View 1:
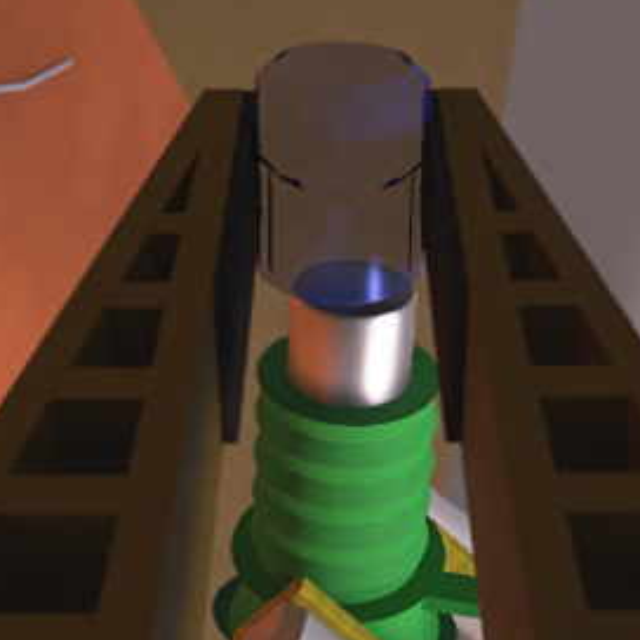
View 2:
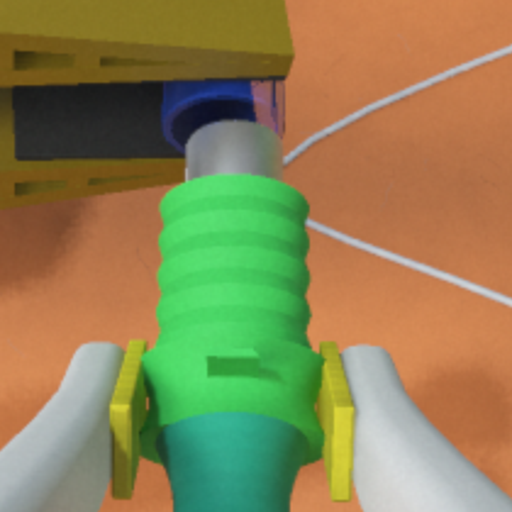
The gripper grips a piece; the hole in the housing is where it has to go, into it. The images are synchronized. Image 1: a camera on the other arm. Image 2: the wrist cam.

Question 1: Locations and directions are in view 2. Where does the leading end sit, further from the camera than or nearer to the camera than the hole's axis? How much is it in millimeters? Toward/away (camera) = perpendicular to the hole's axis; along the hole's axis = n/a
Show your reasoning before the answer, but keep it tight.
View 2: leading end at (235, 145), hole at (223, 130)
View 1: leading end at (353, 287), hole at (339, 265)
Let g be the gap along the axis, d the offset away from view 2's camera, and s the offset to the right in view 2
s ≈ 1.7 mm
In view 2 it looks 2.2 mm out along the axis: 0.83 g + 0.56 d = 2.2
In view 1 it looks 1.7 mm across the axis (right is positive): -0.99 d + 0.15 s = 1.7
Solving: g = 3.6 mm, d = -1.5 mm
=> Nearer, 1.5 mm
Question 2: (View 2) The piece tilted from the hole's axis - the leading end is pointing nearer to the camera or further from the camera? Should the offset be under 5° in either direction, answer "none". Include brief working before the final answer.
Leading end at (235, 145)
50 mm back along its center line: (231, 476)
If it were straight, that would be at (236, 472)
The difference has a component of 3.7 px further from the camera
At about 2.24 px/mm, that's 3.7 / 2.24 = 1.7 mm
Its tail end leans asin(1.7 / 50) = 2° that way, so its leading end points nearer to the camera
=> none
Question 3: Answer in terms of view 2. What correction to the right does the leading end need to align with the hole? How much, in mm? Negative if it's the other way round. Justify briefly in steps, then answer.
Leading end at (235, 145), hole at (223, 130)
Gap along the axis ≈ 3.6 mm
Pushed straight in, it lands at (235, 125)
Its miss has a component of 11.4 px to the right
Scale that way ≈ 6.68 px/mm
Offset = 11.4 / 6.68 = 1.7 mm
=> -1.7
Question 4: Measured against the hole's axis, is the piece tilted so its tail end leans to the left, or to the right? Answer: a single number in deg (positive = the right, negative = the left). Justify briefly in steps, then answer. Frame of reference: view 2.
Leading end at (235, 145)
50 mm back along its center line: (231, 476)
If it were straight, that would be at (236, 472)
The difference has a component of 4.5 px to the left
At about 7.73 px/mm, that's 4.5 / 7.73 = 0.6 mm
Its tail end leans asin(0.6 / 50) = 1° that way, so its leading end points to the right
=> -1
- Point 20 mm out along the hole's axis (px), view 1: (336, 418)
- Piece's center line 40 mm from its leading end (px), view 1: (336, 576)
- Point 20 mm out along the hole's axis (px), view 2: (223, 247)
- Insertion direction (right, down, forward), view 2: [0.00, -0.90, 0.43]
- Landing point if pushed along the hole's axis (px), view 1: (354, 259)
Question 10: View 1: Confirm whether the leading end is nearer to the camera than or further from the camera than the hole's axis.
Further
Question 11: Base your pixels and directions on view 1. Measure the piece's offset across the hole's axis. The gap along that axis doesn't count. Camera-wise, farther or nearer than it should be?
Farther
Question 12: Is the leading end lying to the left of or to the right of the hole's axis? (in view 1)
Right
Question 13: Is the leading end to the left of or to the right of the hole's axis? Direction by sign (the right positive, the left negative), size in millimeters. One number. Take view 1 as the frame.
+1.6
